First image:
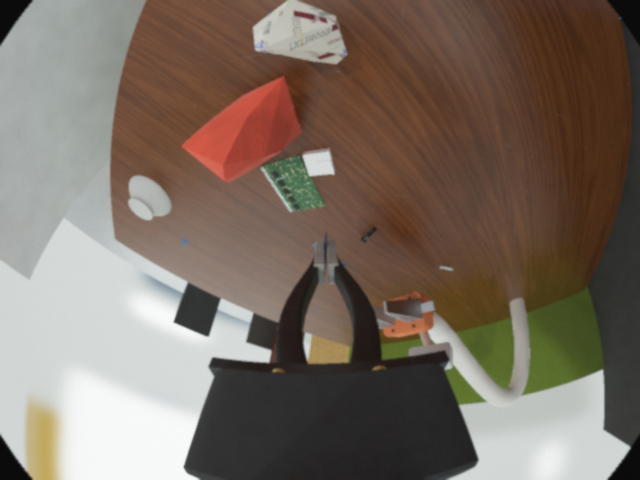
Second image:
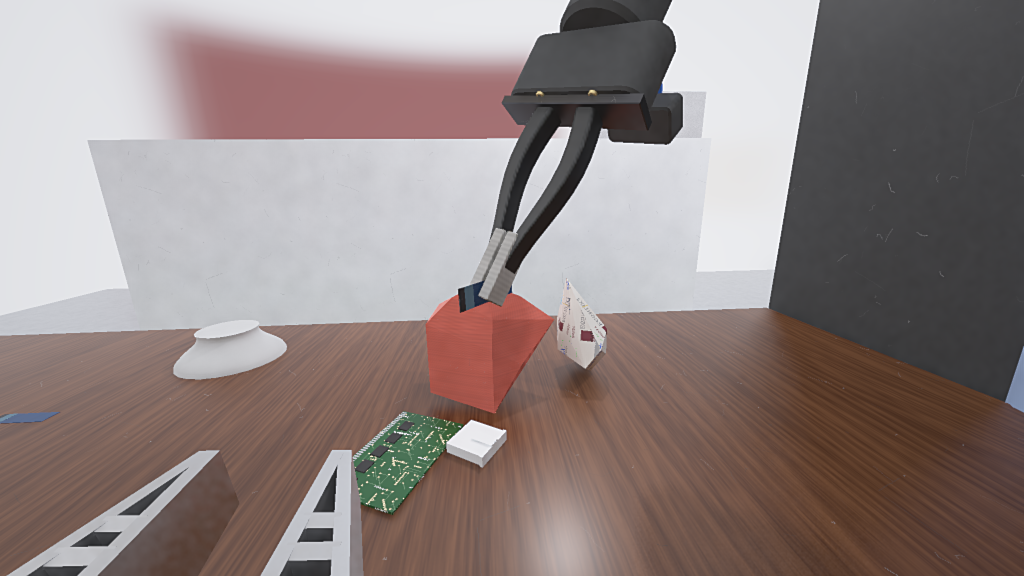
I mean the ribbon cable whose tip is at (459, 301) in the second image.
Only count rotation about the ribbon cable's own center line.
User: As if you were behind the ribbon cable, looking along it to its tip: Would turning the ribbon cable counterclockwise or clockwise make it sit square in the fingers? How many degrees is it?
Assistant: 9 degrees counterclockwise
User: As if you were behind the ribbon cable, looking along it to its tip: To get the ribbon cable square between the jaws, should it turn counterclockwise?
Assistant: Yes
